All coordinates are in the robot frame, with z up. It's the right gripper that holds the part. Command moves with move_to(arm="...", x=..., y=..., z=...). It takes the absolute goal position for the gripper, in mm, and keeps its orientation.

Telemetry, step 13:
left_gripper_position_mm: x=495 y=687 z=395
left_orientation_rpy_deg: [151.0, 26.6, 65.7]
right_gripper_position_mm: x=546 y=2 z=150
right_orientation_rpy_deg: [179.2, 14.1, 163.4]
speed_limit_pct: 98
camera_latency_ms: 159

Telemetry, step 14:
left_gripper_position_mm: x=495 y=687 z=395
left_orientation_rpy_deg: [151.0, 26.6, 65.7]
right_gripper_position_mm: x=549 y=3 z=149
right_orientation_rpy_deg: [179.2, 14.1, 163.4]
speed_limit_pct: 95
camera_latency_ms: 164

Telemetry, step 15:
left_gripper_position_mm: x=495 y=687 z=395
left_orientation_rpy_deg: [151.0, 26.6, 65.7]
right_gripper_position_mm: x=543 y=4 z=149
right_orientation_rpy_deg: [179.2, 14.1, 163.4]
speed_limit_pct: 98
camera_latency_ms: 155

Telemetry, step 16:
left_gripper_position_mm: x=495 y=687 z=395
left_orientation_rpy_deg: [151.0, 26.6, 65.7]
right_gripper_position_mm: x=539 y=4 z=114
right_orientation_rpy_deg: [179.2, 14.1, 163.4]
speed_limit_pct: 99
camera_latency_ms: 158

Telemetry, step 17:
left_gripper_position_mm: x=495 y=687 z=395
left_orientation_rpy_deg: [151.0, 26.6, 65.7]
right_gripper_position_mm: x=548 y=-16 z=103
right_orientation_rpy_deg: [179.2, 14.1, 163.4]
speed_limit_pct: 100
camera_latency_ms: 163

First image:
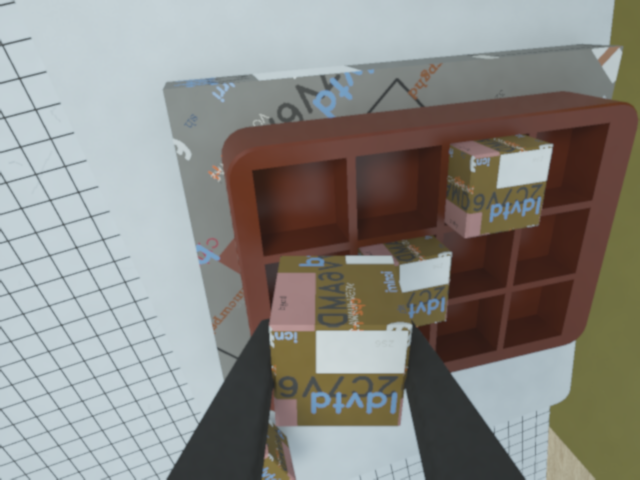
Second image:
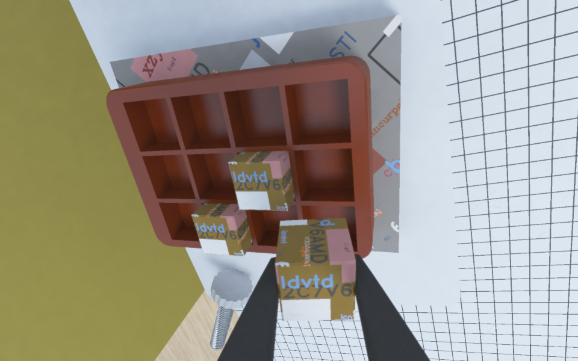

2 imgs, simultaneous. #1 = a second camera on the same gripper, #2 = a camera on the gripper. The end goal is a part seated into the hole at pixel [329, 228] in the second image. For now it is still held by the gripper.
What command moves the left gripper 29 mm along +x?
move_to(arm="left", x=524, y=687, z=395)

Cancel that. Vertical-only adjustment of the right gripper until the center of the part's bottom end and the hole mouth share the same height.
move_to(arm="right", x=548, y=-16, z=67)
